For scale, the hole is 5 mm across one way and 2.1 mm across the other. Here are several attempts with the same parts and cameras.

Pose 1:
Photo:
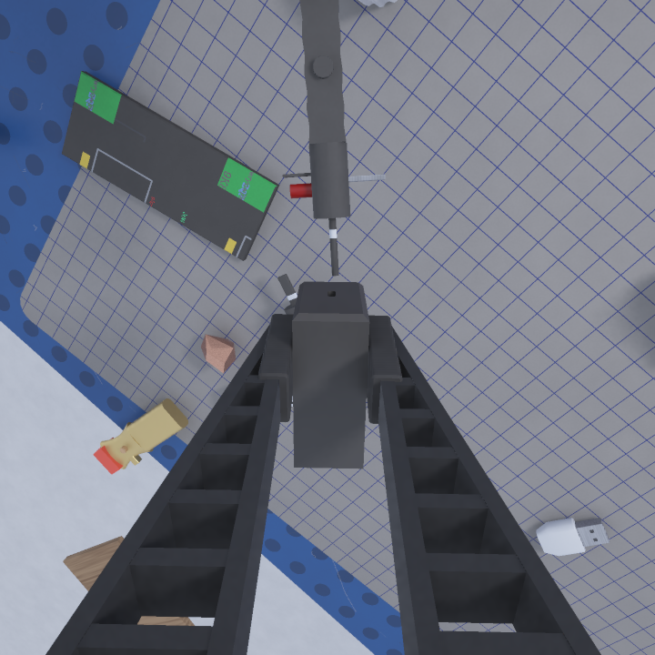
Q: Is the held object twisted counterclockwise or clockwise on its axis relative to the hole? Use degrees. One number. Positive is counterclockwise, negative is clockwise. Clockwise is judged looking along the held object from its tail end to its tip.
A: 0
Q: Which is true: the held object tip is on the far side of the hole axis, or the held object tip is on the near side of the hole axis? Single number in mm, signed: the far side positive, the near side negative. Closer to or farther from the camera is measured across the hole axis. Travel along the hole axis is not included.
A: 1.5
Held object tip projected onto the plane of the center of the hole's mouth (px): (335, 292)

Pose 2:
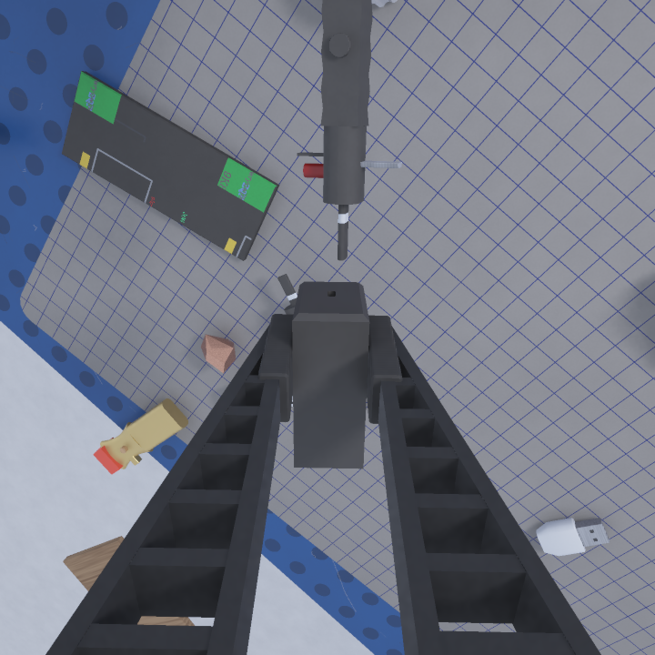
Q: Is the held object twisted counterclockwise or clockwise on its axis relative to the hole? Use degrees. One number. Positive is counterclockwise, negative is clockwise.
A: -15
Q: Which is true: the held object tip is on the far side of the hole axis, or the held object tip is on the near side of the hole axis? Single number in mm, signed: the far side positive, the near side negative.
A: 2.3
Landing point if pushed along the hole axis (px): (341, 291)

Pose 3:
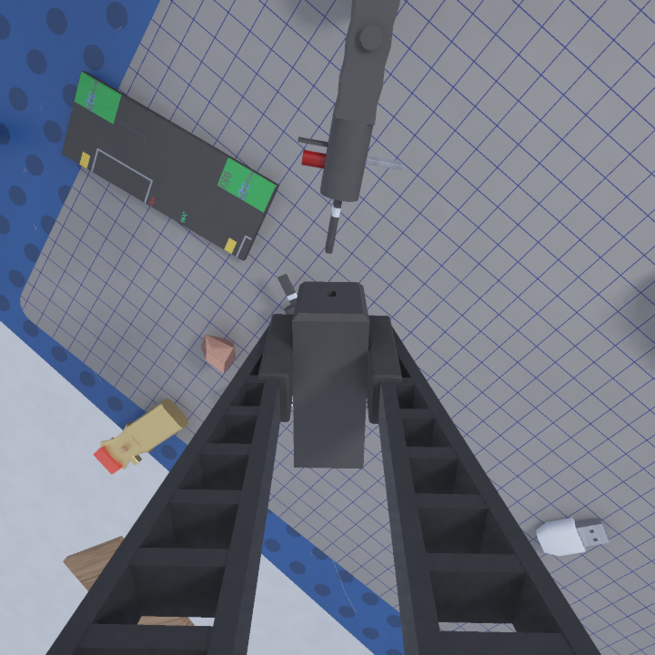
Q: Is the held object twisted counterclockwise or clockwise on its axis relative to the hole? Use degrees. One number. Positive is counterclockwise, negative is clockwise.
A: 3
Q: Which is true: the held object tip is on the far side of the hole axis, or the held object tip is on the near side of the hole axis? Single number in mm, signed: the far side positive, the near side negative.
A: 0.9
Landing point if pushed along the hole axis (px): (327, 292)

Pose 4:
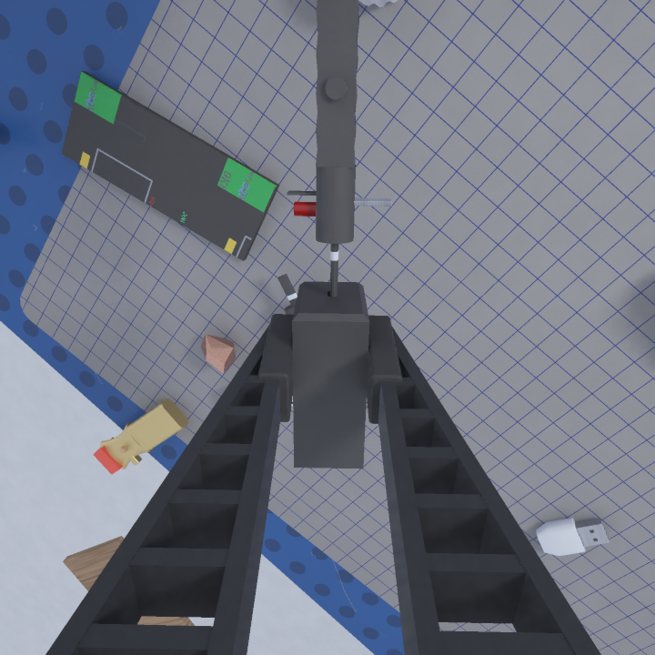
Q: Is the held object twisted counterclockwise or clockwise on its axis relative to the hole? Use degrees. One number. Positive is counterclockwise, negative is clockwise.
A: -3
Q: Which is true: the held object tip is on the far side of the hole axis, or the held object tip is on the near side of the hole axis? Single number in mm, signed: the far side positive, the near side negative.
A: -1.0
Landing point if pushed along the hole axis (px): (334, 294)

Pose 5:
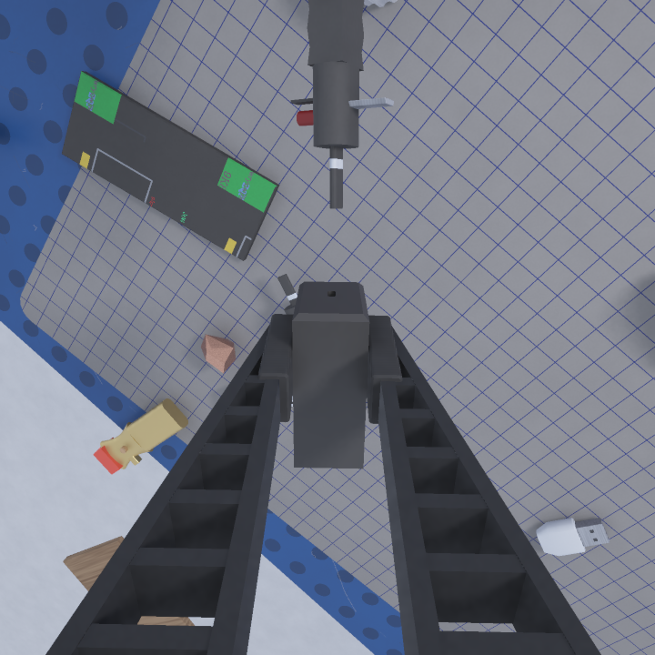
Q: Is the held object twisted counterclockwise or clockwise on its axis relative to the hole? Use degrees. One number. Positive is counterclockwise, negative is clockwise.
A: -27
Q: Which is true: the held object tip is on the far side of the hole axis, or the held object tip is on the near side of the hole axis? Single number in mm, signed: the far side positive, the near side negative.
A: 0.8
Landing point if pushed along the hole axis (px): (334, 292)

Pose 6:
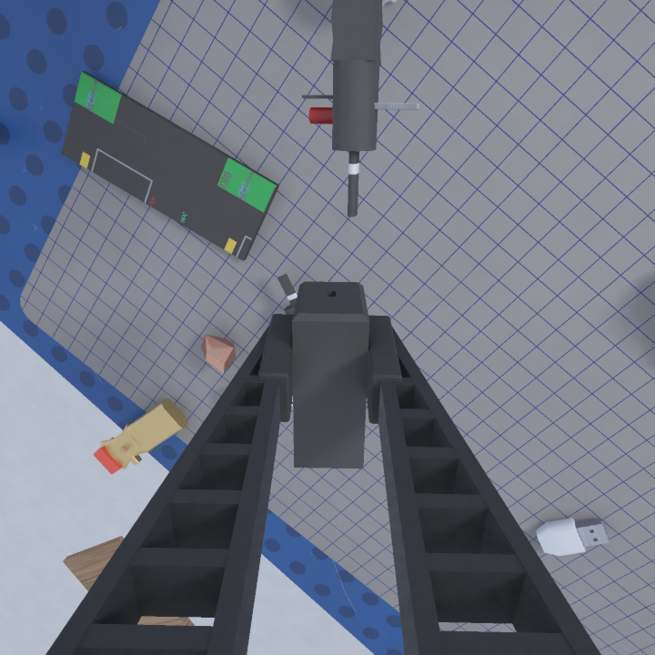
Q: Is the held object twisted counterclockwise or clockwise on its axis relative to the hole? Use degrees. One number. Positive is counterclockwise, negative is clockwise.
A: -12
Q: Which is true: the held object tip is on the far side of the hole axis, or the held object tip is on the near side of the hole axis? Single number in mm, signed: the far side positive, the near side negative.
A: -7.0
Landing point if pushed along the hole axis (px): (350, 302)

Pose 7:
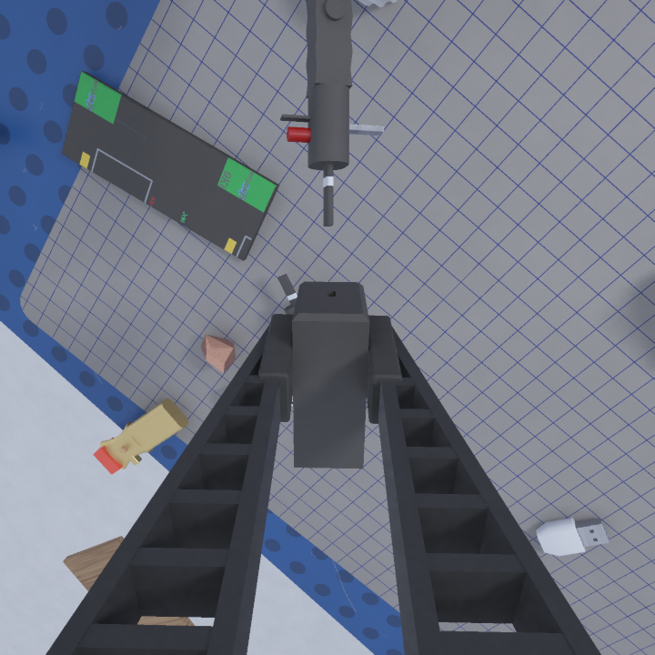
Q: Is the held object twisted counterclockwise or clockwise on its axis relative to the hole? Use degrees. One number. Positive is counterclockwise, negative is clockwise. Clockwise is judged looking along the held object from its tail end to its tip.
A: 14
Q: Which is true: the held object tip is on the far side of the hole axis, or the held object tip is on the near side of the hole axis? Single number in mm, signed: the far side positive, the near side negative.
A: 0.7
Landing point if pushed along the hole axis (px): (327, 292)

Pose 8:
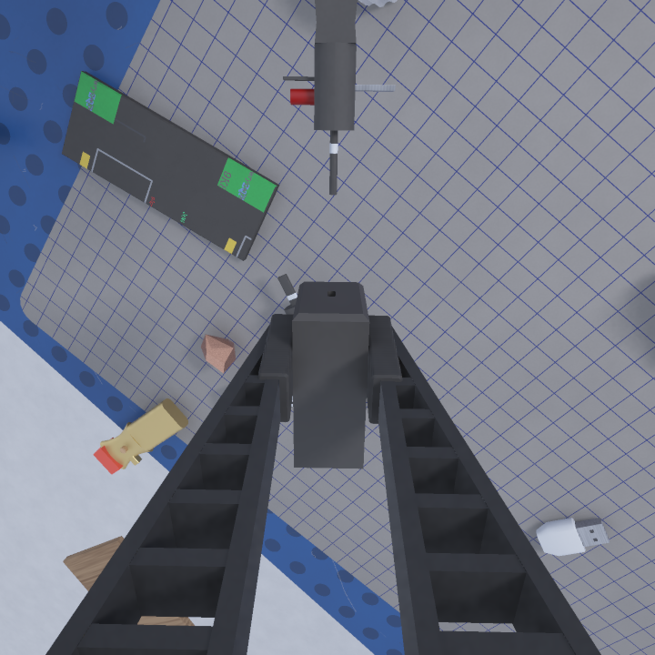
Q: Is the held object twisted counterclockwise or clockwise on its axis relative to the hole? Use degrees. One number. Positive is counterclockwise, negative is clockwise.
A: 0
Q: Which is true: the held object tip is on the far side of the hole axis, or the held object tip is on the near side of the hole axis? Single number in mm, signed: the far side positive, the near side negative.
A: 0.0
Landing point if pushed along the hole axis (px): (331, 293)
